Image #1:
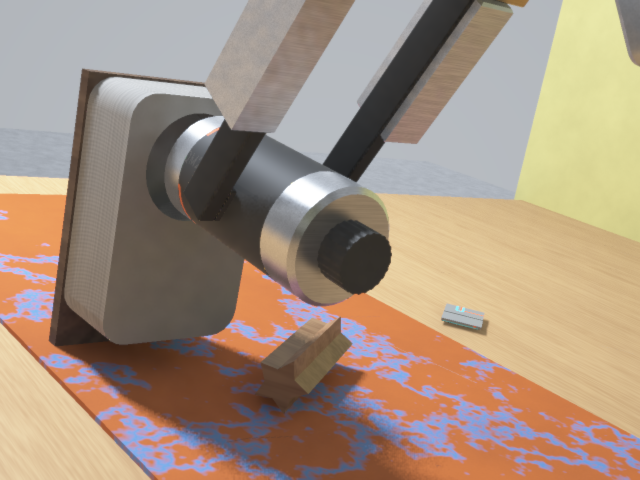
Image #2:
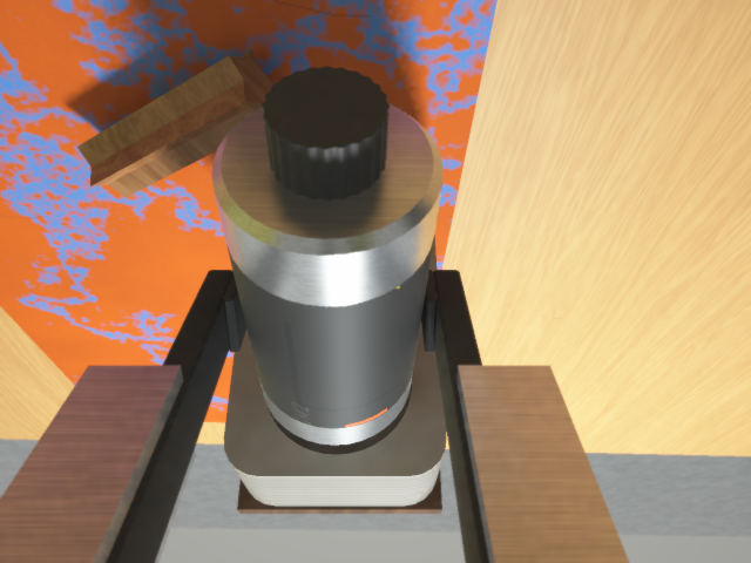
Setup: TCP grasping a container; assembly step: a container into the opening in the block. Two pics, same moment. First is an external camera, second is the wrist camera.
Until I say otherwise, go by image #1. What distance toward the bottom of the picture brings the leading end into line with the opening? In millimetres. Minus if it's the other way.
2.9
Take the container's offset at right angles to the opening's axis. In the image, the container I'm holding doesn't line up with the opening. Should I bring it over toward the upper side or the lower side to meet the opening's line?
lower
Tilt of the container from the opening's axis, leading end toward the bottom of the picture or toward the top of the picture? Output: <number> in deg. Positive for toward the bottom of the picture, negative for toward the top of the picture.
-4.7
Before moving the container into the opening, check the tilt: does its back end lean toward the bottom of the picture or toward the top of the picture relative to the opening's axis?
down
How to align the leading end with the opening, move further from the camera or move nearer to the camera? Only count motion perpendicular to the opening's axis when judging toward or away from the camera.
further
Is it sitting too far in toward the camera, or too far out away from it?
Too far in toward the camera
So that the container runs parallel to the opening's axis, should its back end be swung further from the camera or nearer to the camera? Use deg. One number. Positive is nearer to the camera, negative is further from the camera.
-0.2
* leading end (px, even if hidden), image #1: (210, 167)
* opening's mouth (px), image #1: (195, 168)
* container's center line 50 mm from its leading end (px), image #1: (281, 211)
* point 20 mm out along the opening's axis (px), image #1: (222, 180)
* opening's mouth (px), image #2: (338, 381)
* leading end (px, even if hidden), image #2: (336, 377)
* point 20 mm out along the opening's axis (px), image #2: (335, 353)
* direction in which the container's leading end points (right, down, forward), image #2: [-0.03, 0.59, 0.81]
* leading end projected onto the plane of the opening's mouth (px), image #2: (338, 391)
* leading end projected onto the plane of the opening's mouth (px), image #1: (196, 160)
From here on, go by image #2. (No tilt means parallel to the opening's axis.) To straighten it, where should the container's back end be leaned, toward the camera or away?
It should be leaned toward the camera.
